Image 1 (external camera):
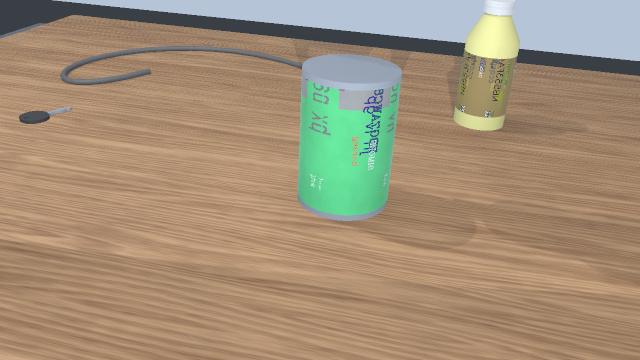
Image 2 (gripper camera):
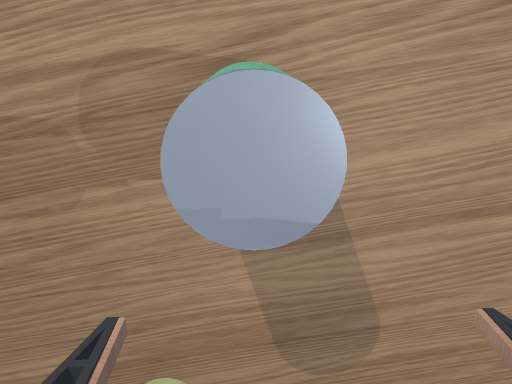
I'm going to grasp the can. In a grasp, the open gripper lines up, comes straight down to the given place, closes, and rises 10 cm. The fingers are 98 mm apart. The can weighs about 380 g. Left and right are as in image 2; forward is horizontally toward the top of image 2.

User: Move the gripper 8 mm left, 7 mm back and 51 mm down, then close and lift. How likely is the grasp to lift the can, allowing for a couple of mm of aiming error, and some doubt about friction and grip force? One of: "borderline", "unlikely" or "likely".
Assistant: unlikely

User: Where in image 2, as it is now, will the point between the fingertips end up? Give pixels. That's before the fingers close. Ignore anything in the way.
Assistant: (263, 256)

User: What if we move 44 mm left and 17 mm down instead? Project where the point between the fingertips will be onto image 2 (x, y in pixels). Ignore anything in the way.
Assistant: (158, 288)

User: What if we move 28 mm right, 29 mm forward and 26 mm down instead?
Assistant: (381, 191)

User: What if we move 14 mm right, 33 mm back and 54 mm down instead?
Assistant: (314, 306)

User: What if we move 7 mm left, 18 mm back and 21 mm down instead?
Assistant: (272, 327)

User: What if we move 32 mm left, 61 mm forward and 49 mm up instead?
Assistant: (102, 147)

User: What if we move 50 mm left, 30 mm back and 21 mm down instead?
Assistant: (147, 355)

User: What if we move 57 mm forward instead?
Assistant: (311, 116)
